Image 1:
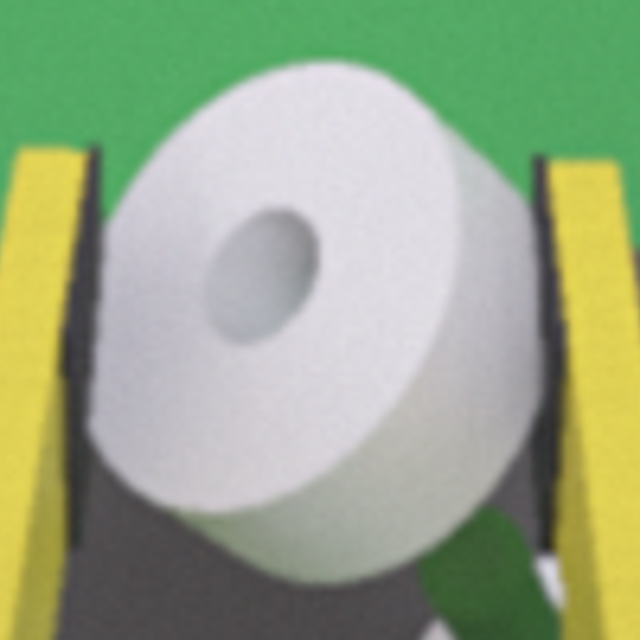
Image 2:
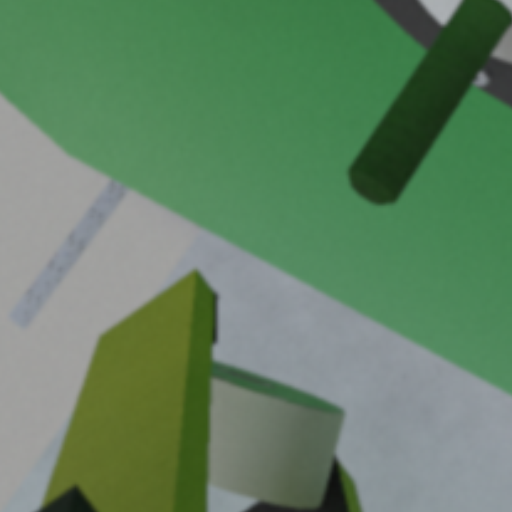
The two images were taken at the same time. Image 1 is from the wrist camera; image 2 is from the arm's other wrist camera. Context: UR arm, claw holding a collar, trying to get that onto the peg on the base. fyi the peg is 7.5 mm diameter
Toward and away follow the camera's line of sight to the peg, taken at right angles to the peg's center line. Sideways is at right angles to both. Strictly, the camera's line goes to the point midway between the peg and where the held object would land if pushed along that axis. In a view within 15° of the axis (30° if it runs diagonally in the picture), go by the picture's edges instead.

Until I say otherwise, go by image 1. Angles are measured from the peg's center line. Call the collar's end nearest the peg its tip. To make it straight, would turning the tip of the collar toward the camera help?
No
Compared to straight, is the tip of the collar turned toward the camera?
Yes
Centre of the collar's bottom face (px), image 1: (365, 353)
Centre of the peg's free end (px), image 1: (468, 553)
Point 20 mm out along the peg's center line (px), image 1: (395, 413)
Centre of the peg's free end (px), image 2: (366, 194)
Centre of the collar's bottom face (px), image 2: (244, 377)
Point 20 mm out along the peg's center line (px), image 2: (279, 325)
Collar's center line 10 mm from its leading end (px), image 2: (219, 460)
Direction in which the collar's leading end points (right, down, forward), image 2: [0.30, -0.93, 0.22]
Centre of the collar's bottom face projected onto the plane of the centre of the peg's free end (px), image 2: (365, 194)
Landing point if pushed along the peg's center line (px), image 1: (469, 552)
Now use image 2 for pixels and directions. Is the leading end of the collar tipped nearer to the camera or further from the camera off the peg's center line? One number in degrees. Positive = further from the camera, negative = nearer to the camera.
-6
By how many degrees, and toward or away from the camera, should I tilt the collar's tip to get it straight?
6 degrees, away from the camera.
